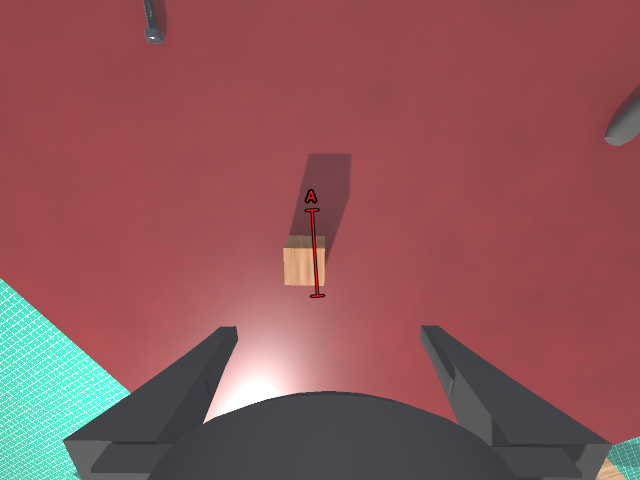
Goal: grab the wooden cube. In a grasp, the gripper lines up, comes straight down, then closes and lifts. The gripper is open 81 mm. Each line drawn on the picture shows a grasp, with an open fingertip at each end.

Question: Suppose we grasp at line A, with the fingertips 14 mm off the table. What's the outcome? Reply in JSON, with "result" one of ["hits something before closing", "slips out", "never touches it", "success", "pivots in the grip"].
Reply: {"result": "success"}
